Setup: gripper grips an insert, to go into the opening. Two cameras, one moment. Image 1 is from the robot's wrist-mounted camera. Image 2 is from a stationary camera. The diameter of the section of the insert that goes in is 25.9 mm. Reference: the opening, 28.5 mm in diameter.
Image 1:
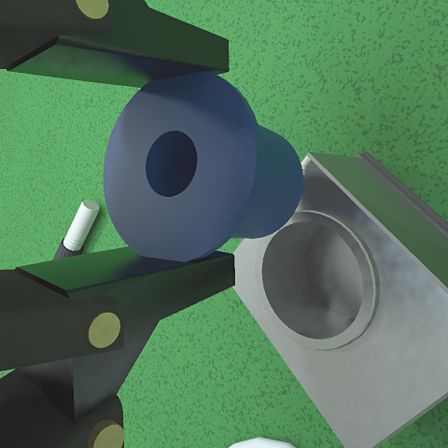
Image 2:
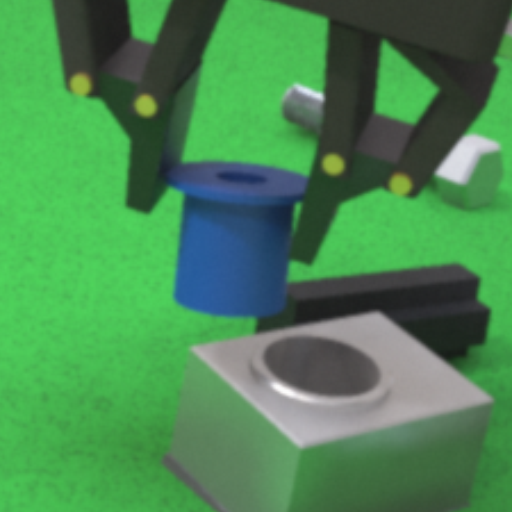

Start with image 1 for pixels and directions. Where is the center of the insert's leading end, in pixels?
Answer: x=251, y=182
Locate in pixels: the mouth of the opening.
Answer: x=307, y=279
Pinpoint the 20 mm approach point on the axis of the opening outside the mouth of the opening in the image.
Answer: x=257, y=294
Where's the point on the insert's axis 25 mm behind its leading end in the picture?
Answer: x=184, y=166
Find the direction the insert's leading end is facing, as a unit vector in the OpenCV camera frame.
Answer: [0.55, 0.13, 0.83]
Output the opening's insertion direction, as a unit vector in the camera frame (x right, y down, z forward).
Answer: [0.68, 0.01, 0.74]
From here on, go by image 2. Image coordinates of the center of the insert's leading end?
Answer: x=229, y=300
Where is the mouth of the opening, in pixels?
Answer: x=322, y=365
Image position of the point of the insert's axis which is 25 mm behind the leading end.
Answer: x=240, y=195
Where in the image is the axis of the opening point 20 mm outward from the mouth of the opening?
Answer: x=338, y=290
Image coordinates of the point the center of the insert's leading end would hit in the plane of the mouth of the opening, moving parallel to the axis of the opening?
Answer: x=219, y=352
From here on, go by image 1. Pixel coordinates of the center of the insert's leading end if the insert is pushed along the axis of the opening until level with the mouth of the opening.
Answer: x=285, y=183
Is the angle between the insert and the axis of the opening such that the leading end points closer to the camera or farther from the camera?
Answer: Farther
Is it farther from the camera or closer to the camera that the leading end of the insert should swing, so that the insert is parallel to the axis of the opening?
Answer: Closer
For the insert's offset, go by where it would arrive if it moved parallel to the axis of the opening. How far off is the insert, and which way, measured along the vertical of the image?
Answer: 24.5 mm toward the top
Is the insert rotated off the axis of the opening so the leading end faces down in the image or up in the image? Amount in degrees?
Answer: Down, 4.7 degrees
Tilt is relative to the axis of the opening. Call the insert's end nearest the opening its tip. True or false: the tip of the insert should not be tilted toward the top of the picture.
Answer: False
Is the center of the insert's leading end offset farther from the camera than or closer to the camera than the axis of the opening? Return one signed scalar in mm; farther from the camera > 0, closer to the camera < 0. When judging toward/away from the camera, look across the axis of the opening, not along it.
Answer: 2.2
